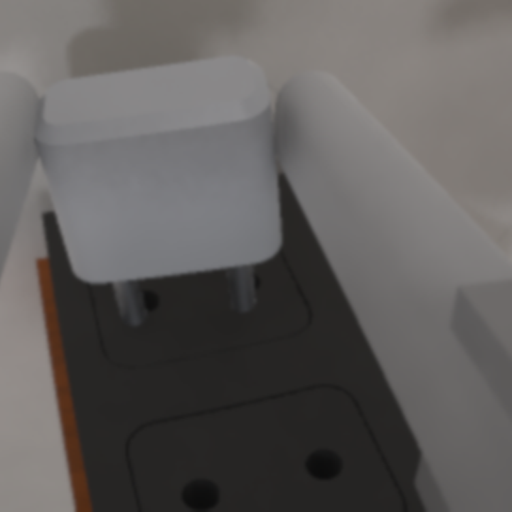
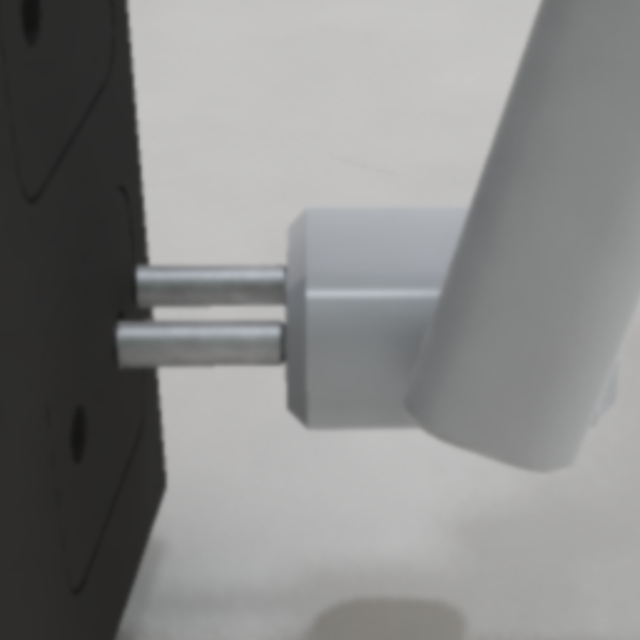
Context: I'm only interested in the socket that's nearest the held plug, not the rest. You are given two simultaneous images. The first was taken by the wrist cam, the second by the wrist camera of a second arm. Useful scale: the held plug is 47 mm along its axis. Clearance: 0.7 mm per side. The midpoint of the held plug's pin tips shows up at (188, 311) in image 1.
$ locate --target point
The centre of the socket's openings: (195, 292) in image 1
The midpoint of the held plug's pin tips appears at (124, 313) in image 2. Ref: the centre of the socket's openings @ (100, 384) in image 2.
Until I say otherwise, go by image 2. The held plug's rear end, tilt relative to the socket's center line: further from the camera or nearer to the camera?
Further
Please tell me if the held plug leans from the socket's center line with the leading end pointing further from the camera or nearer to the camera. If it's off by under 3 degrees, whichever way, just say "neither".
Nearer
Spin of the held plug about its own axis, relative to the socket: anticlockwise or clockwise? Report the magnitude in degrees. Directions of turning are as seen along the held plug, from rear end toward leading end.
11 degrees clockwise
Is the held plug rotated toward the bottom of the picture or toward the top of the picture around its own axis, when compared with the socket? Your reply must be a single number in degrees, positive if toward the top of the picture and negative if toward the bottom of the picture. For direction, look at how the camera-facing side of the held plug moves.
11
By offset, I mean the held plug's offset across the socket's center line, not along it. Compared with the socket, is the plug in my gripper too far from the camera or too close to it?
It's too close to the camera.
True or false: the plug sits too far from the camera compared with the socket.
False
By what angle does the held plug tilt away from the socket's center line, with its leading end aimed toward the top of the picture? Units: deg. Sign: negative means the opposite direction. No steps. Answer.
-3
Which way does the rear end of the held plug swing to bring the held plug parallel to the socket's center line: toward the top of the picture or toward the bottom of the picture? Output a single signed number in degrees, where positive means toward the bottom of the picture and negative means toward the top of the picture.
3
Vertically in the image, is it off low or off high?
High
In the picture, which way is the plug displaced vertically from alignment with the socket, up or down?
Up
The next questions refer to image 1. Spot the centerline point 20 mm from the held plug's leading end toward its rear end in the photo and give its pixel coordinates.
(173, 231)
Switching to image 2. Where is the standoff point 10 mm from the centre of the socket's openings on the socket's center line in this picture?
(199, 388)
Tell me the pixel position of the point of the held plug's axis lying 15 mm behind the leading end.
(275, 312)
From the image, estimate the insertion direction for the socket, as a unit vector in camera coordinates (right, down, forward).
[-1.00, -0.05, 0.06]
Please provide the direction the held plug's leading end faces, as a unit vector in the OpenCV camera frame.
[-1.00, 0.01, -0.05]
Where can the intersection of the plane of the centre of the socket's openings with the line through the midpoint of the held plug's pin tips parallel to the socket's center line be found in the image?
(100, 312)
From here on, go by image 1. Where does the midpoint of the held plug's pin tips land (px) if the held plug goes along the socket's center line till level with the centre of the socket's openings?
(188, 320)
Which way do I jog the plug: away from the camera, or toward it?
away
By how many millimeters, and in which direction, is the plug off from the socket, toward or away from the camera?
7.1 mm toward the camera
